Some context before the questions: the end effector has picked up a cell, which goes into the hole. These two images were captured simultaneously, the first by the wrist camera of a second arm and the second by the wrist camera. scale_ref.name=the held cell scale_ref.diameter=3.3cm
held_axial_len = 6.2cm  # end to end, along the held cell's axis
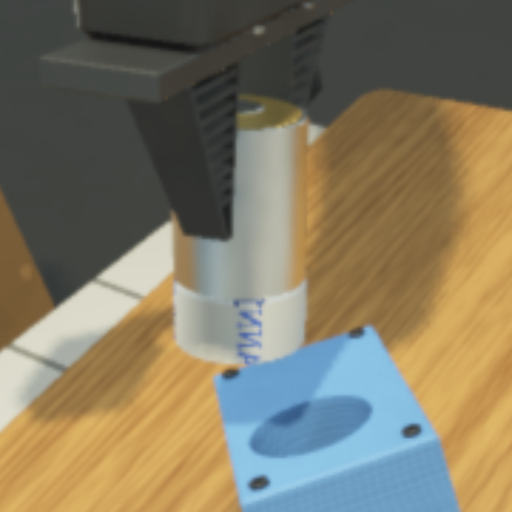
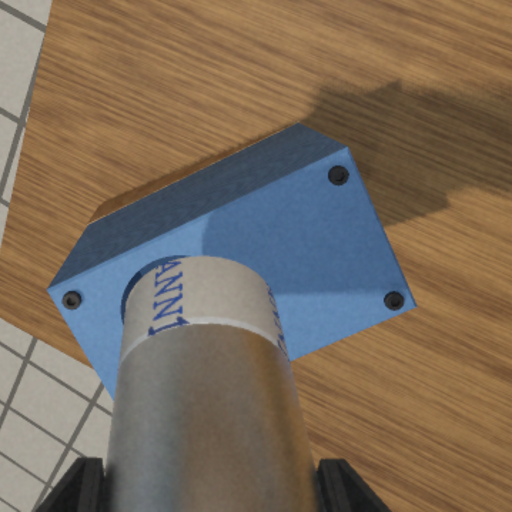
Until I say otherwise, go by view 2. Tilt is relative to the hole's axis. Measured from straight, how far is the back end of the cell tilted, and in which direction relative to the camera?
18°, away from the camera
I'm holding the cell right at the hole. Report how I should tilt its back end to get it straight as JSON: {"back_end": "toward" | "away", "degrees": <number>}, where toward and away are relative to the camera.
{"back_end": "toward", "degrees": 18}
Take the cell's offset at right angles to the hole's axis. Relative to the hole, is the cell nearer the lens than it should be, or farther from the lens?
Nearer
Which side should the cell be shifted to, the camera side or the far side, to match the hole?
The far side, 13.5 mm.
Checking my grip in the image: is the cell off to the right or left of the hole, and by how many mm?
Right, 5.0 mm
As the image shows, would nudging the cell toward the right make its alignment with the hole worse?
Yes
